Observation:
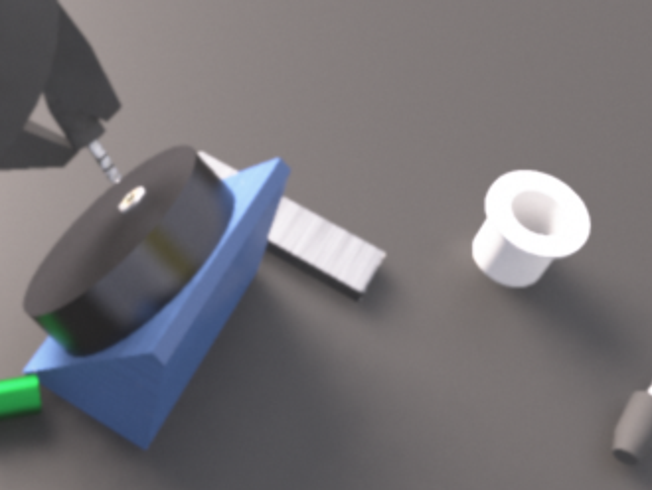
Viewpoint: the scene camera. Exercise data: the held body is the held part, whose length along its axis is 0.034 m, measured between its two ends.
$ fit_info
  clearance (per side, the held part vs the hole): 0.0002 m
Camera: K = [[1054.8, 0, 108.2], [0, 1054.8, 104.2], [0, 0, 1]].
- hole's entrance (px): (130, 198)
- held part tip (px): (116, 180)
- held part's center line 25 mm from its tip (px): (68, 107)
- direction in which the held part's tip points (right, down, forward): [0.53, 0.82, 0.20]
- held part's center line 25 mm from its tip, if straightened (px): (55, 116)
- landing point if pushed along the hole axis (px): (132, 197)
